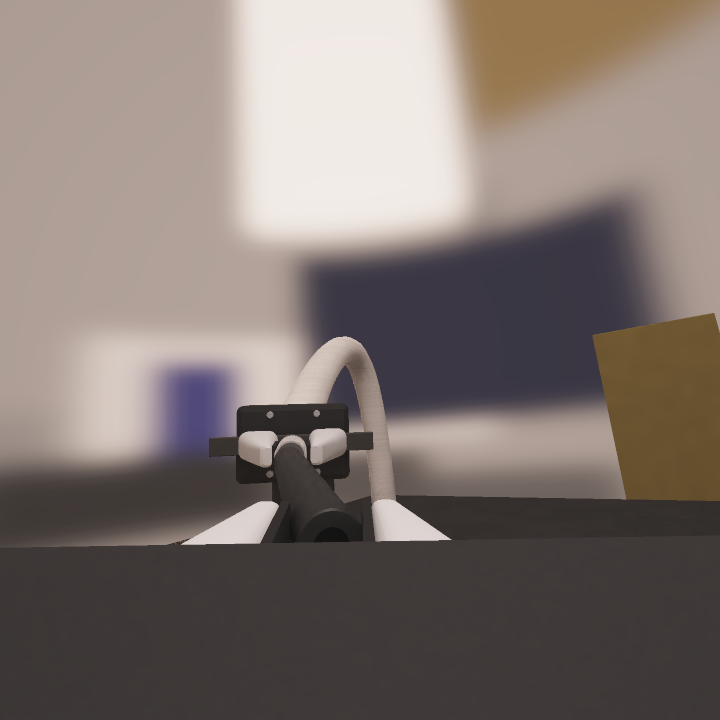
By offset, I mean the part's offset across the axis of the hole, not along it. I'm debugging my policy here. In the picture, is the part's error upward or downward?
Upward

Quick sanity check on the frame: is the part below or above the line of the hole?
Above

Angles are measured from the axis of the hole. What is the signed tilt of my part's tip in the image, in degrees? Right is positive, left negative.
-6°
